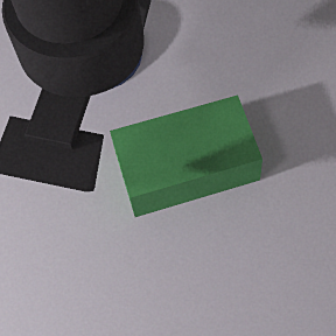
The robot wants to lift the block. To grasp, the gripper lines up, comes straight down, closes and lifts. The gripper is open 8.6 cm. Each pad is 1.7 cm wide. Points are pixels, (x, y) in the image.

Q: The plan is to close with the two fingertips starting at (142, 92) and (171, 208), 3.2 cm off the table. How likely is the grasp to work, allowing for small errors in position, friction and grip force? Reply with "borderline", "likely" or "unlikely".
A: borderline
